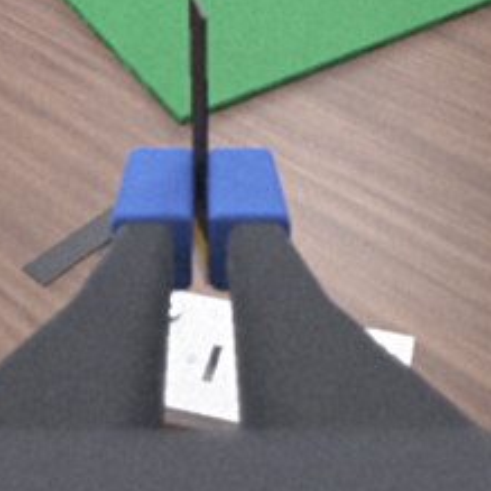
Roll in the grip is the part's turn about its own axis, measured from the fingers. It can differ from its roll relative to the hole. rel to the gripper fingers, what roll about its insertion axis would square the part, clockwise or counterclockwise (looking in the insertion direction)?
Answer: clockwise

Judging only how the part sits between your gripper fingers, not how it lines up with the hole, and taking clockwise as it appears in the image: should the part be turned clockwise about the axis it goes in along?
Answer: Yes

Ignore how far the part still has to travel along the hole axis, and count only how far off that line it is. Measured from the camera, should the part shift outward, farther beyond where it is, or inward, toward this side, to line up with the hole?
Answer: Outward

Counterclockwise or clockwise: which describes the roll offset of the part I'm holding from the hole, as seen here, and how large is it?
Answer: Counterclockwise, 31.7°.

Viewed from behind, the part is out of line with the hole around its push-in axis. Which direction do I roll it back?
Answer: Clockwise

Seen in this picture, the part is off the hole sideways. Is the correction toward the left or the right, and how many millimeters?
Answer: Toward the right, 1.2 mm

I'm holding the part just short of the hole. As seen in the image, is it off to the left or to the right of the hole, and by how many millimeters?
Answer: To the left, 1.2 mm
